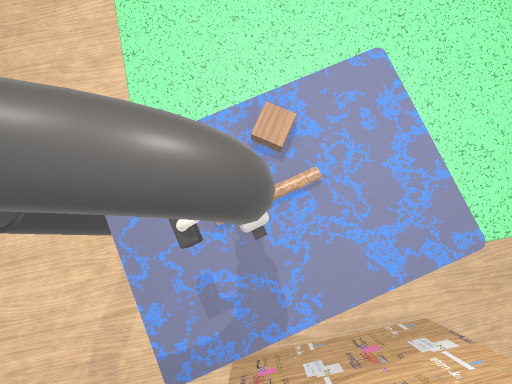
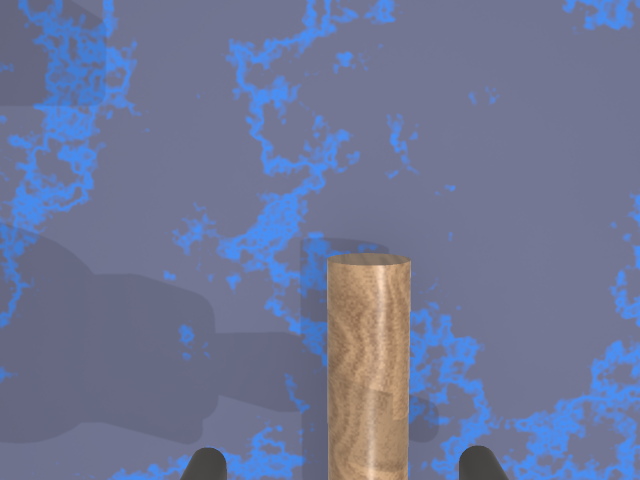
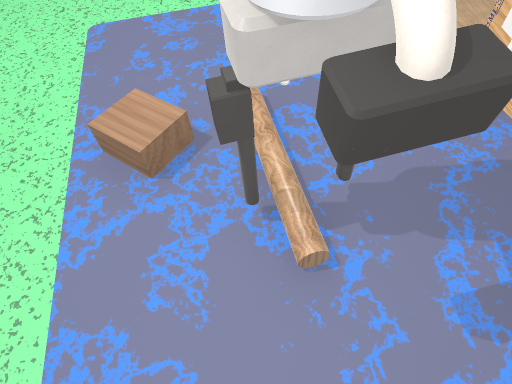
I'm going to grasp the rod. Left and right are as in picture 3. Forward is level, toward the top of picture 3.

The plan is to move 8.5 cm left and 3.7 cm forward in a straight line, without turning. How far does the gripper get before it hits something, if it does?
About 4.0 cm
